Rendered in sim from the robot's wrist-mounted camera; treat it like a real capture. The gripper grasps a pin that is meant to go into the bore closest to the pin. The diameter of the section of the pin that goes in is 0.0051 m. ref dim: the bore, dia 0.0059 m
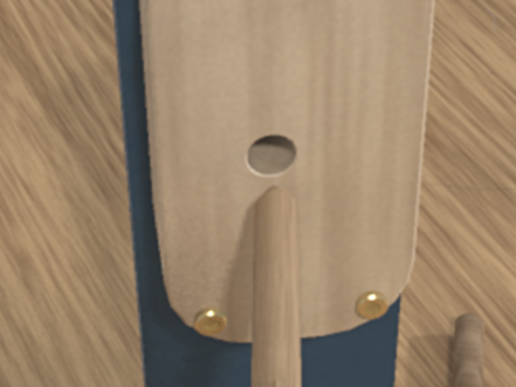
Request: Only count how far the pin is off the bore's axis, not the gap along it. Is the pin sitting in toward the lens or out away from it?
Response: out
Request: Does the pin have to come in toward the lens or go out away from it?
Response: in
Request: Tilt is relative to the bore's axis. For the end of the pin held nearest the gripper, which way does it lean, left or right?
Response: left
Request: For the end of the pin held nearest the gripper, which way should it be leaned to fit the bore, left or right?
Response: right
